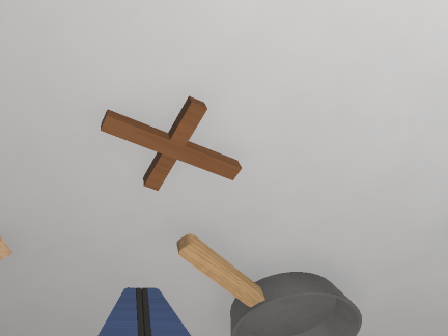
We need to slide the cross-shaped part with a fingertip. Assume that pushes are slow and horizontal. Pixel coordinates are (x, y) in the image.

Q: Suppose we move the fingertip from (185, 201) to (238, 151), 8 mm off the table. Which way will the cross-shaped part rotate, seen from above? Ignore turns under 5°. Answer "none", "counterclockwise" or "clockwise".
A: counterclockwise
